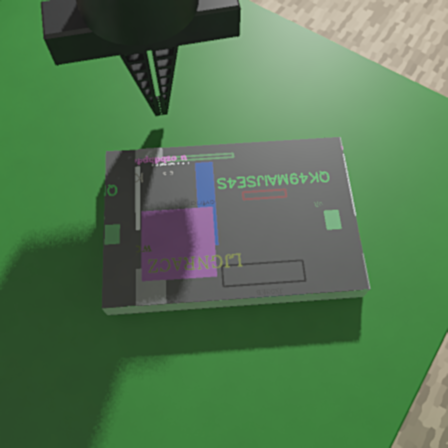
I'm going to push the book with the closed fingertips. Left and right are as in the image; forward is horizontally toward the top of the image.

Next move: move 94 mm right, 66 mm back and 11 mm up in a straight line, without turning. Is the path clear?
No
